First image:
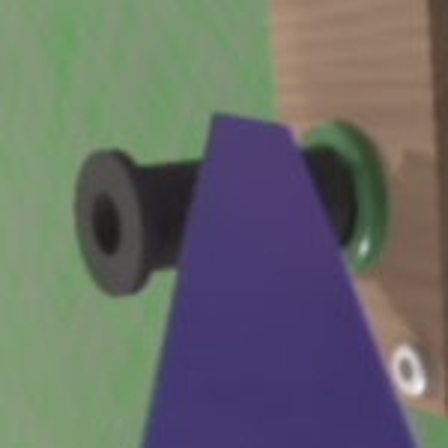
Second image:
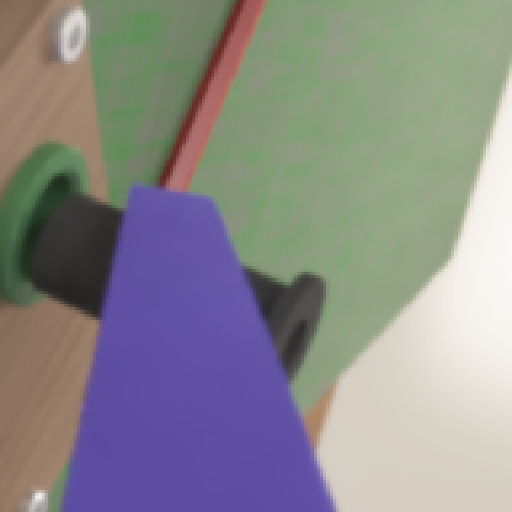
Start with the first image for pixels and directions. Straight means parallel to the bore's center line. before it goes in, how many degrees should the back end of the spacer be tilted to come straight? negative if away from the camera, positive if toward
-5°
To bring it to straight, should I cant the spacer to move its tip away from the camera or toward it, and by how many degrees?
Tip toward the camera, 5°
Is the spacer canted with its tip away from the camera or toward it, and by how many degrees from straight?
Tip away from the camera, 5°
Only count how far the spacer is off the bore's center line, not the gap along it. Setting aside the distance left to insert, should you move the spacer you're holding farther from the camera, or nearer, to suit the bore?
Farther
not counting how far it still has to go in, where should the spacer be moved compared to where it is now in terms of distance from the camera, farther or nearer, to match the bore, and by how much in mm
farther, 1.0 mm
